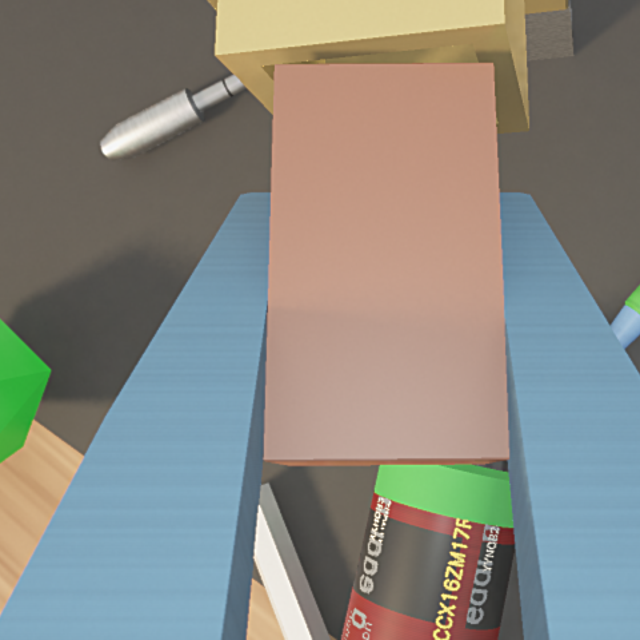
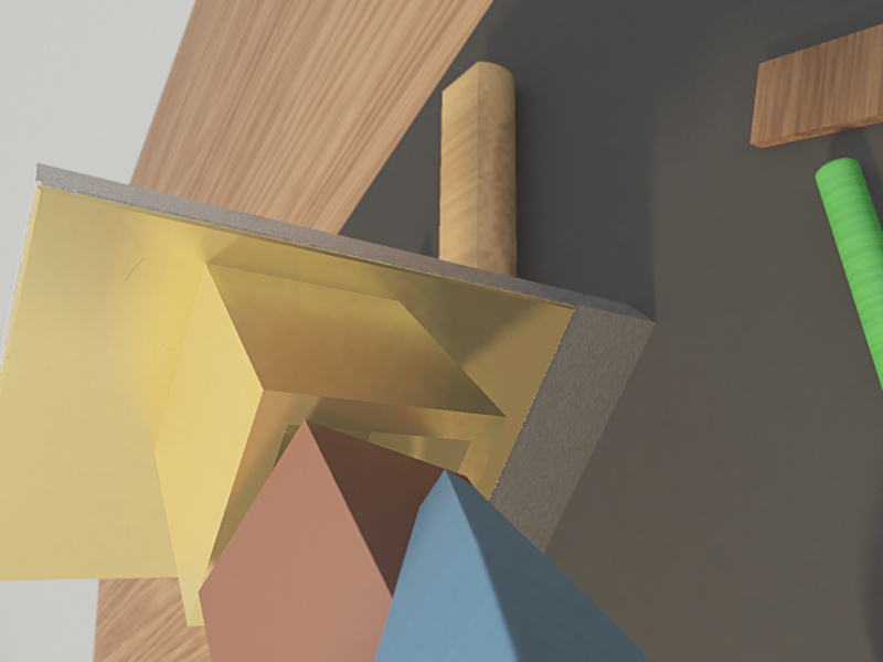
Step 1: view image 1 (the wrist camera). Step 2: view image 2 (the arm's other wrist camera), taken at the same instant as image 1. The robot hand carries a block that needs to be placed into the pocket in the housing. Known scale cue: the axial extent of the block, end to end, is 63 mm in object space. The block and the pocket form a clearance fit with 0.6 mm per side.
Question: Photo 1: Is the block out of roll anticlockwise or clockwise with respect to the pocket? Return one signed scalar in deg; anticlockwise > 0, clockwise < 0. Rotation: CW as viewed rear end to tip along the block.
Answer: -14
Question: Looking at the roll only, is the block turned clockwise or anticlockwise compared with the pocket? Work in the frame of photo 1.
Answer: Clockwise
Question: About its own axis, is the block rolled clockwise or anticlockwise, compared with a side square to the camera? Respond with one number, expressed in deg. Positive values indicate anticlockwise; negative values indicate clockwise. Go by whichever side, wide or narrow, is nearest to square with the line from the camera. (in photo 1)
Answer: 0
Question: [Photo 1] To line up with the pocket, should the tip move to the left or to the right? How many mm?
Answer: 0.9 mm right
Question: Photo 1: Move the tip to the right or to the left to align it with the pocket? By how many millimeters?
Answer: 0.9 mm right
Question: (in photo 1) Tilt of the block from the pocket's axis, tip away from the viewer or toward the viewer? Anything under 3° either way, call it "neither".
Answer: neither
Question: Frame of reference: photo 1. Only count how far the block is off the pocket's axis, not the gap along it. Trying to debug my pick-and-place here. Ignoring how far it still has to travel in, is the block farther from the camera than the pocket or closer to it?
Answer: Closer
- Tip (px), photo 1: (384, 107)
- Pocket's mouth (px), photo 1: (388, 97)
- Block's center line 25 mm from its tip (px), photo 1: (385, 238)
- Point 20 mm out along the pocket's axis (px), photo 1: (388, 198)
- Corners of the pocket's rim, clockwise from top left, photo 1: (260, 66), (472, 43), (498, 123), (324, 138)
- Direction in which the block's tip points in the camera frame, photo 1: [-0.01, -0.96, 0.26]
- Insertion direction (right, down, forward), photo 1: [0.00, -0.97, 0.24]
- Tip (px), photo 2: (339, 529)
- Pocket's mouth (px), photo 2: (353, 517)
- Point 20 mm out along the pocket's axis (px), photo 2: (393, 595)
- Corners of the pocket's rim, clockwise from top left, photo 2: (287, 424), (471, 440), (406, 592), (229, 599)
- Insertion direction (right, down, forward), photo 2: [-0.42, -0.43, 0.80]
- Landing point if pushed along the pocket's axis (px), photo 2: (332, 516)
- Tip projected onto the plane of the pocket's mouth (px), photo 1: (384, 88)
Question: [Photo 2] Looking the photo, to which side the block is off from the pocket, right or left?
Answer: Left
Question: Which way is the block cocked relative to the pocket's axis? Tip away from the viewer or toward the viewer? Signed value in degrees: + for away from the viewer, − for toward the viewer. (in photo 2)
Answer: 1
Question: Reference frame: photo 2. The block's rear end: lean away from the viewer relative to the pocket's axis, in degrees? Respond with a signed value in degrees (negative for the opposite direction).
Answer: -1
